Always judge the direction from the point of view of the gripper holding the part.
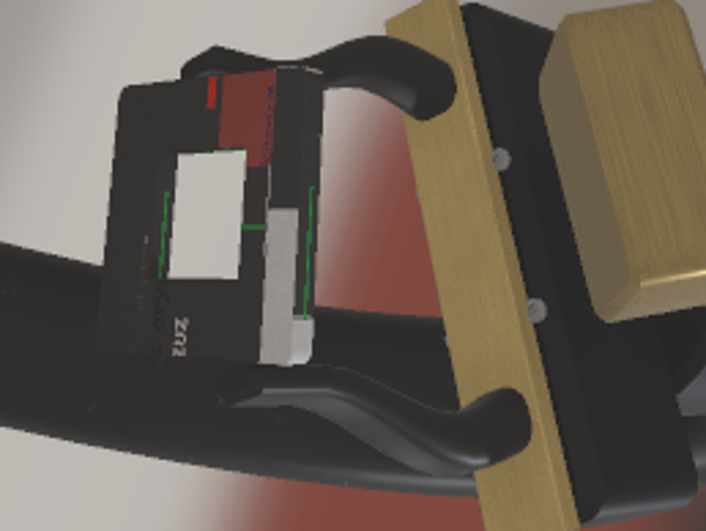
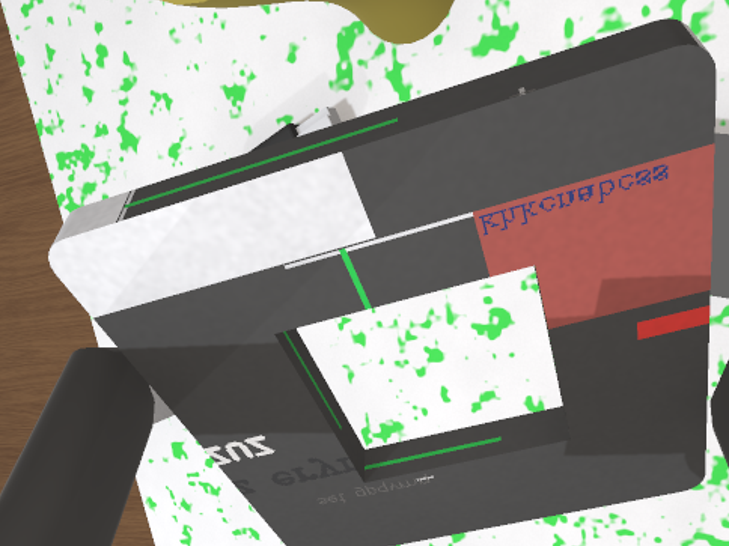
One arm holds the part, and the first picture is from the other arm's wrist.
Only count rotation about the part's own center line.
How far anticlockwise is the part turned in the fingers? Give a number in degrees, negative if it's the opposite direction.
17
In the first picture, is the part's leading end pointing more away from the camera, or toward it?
Toward
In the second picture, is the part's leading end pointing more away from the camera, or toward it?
Away
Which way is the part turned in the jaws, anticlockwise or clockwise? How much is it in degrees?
17 degrees anticlockwise
